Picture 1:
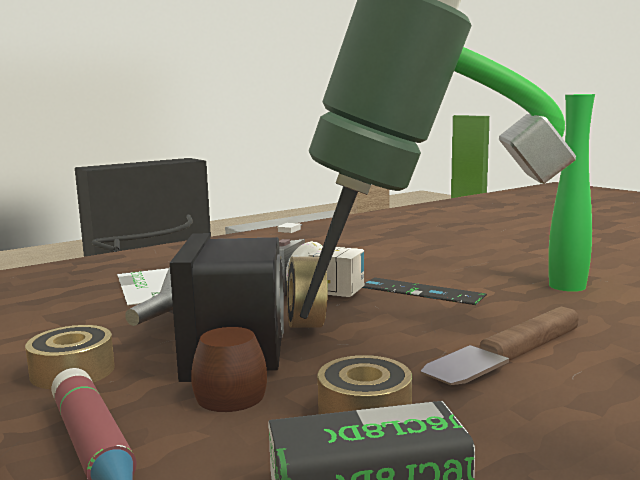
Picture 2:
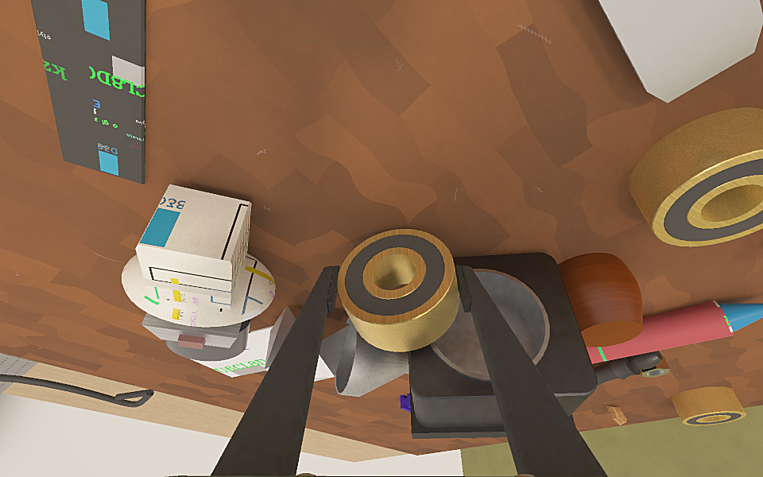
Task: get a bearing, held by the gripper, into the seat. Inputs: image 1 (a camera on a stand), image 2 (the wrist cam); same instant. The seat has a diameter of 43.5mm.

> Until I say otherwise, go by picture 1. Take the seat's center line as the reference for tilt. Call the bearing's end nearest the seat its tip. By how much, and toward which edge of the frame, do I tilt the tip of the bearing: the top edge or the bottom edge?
2° toward the bottom edge
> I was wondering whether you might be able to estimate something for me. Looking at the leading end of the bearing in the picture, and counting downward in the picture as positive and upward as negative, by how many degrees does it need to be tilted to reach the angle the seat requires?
+2°
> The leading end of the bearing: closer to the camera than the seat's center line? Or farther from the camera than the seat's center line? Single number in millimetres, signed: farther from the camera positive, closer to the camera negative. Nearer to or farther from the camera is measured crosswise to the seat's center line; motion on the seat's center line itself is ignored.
31.2
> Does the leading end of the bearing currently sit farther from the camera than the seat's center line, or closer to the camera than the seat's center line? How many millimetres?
Farther, 31.2 mm
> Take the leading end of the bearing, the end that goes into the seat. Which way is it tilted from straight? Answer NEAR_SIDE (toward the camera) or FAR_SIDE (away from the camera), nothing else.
NEAR_SIDE
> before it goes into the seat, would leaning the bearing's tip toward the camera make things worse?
yes
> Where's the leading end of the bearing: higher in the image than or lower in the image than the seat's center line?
Higher
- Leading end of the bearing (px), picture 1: (290, 291)
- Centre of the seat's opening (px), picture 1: (281, 296)
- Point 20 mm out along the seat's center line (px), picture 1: (317, 295)
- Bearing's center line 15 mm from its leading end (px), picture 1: (315, 292)
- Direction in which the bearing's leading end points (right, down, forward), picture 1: [-0.99, -0.03, -0.16]
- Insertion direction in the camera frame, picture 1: [-1.00, 0.03, -0.02]
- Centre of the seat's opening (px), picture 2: (484, 318)
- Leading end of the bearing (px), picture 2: (404, 300)
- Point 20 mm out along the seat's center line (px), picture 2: (490, 291)
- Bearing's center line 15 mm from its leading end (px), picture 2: (395, 277)
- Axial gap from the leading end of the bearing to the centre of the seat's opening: 4.3 mm
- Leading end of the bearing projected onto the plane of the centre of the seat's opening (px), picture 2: (404, 306)
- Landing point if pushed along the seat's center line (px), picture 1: (283, 291)
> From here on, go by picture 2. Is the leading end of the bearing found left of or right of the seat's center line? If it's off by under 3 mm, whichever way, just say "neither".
Left
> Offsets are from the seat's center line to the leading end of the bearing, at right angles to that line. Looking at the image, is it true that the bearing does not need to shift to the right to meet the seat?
No
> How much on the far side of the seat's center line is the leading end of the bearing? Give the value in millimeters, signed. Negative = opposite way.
3.5
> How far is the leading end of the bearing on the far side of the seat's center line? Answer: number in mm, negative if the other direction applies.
3.5
